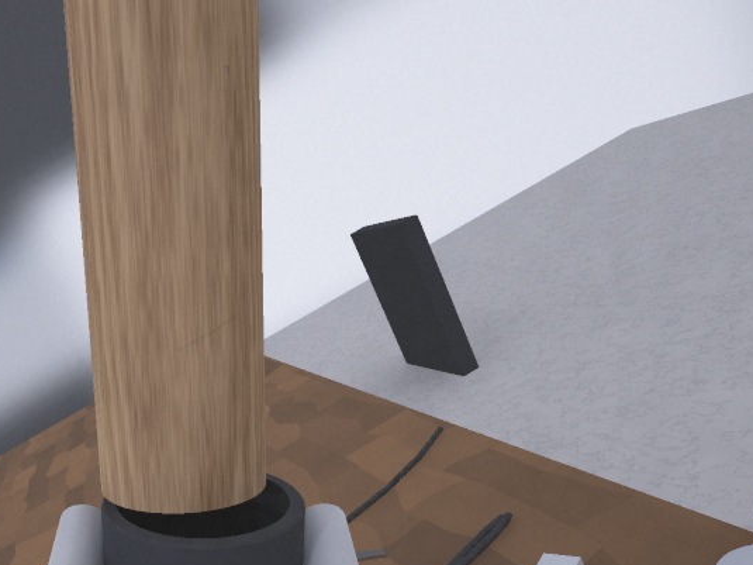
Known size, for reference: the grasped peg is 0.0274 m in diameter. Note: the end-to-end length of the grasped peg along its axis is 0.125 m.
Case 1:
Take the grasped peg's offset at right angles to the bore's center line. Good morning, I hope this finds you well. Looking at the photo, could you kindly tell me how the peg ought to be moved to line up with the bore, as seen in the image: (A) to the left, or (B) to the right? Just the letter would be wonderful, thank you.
B

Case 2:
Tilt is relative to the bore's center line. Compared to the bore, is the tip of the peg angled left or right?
Right.

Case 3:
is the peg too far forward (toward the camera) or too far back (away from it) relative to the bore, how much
too far back, 4.4 mm

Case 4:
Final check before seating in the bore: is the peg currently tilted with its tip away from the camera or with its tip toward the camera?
It is tilted with its tip 3° toward the camera.

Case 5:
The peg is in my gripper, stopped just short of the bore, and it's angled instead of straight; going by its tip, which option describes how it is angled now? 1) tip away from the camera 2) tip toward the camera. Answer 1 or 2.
2
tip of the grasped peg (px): [184, 482]
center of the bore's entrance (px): [203, 498]
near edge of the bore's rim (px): [205, 538]
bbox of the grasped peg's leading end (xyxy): [101, 458, 266, 513]

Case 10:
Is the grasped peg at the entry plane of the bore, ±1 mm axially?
yes
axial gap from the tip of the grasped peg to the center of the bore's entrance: 1.0 mm
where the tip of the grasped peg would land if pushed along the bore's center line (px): [184, 488]
